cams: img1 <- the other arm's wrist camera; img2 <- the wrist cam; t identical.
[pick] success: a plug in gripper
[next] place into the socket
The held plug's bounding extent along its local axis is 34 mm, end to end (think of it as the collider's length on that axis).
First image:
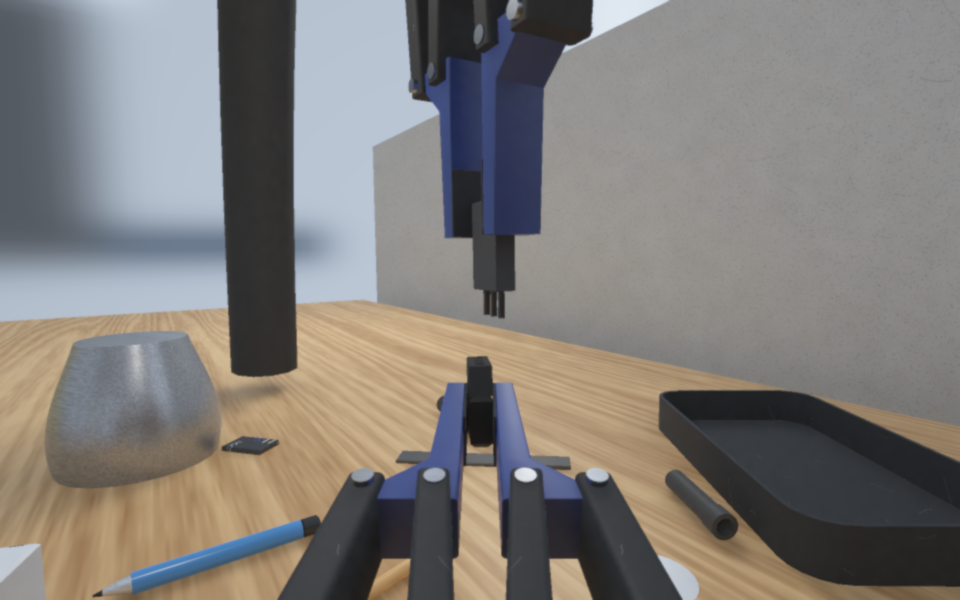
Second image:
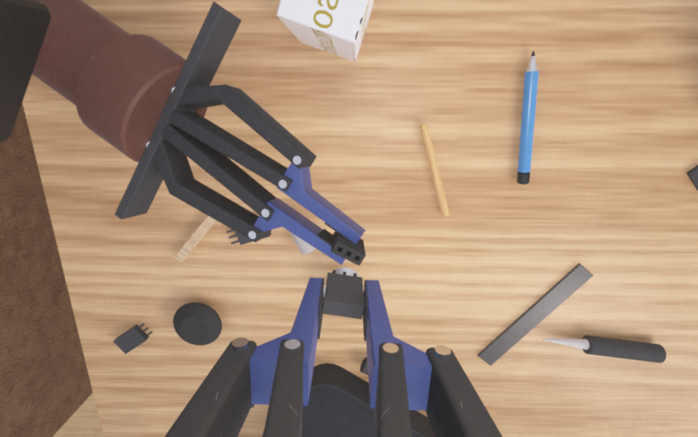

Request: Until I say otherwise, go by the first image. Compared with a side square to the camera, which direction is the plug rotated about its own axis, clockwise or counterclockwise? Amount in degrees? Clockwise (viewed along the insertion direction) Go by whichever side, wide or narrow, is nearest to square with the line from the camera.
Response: Counterclockwise, 25°
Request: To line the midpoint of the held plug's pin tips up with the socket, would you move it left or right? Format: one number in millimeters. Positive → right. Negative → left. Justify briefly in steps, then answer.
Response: Tip at [493, 316], socket at [478, 360]
Gap along the axis ≈ 13.1 mm
Pushed straight in, it lands at [494, 359]
Its miss has a component of 15.9 px right
Scale that way ≈ 3.35 px/mm
Offset = 15.9 / 3.35 = 4.7 mm
Answer: -4.7
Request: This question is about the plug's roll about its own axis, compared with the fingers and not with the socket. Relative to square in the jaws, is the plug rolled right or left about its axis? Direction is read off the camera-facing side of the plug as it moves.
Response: Left
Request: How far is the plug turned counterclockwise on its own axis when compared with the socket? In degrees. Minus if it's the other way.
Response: 20
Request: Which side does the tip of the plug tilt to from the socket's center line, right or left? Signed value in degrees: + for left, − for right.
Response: 0
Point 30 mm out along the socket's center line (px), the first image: [477, 259]
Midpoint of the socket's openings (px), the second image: [348, 254]
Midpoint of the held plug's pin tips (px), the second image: [344, 273]
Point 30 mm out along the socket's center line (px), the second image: [349, 281]
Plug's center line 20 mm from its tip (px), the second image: [343, 293]
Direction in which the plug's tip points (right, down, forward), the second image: [0.01, -0.30, 0.96]
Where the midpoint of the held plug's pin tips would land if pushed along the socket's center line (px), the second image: [344, 261]
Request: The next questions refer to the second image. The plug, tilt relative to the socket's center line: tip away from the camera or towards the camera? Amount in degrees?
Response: Away, 1°
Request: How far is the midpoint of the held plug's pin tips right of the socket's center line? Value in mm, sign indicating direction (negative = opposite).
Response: -2.3
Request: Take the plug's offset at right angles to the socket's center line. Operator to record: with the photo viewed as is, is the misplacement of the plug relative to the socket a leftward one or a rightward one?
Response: Leftward
